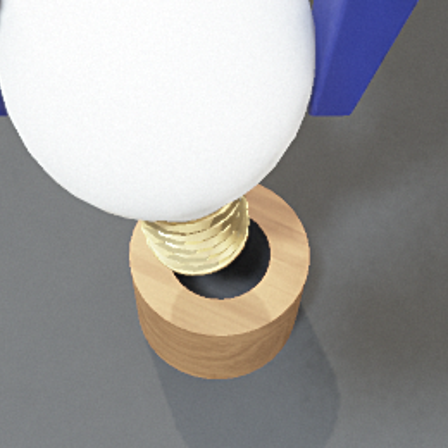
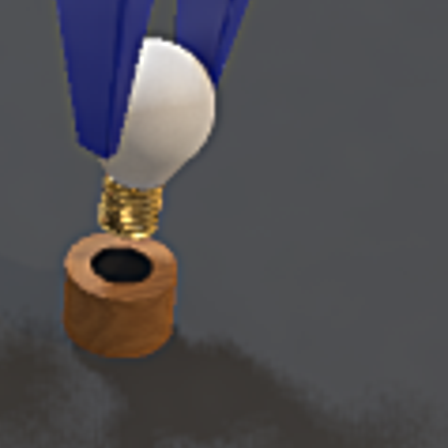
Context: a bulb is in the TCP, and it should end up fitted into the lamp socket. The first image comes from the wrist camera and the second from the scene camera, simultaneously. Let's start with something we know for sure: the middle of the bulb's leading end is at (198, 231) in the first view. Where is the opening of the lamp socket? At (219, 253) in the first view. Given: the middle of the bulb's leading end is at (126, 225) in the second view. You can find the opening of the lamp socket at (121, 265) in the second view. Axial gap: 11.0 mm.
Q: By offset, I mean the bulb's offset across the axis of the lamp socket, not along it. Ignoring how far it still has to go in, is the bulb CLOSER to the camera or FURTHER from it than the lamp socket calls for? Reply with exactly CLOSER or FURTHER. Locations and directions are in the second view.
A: FURTHER

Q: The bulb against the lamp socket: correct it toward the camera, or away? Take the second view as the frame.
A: toward the camera

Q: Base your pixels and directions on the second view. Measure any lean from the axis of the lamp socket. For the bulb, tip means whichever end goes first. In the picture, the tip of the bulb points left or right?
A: left

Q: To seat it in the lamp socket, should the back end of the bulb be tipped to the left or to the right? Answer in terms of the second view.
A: left

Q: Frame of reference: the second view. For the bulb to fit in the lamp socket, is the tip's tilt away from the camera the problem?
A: No

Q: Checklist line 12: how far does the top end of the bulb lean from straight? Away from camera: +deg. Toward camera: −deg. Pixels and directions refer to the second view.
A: 5.6°

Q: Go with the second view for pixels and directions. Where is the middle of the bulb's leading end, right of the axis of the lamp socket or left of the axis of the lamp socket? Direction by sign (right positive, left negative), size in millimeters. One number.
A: 0.5

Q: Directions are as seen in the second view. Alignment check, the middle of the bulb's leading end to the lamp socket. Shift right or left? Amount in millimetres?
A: 0.5 mm left
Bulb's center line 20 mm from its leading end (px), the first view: (180, 156)
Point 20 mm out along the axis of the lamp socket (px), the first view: (222, 187)
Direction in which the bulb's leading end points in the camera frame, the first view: [0.12, 0.32, 0.94]
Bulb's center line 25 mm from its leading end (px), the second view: (139, 148)
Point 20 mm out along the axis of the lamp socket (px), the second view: (126, 208)
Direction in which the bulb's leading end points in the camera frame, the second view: [-0.10, 0.89, 0.45]
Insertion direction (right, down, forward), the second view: [-0.01, 0.85, 0.52]
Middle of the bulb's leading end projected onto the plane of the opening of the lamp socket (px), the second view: (124, 256)
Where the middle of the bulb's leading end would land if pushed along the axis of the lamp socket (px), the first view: (198, 264)
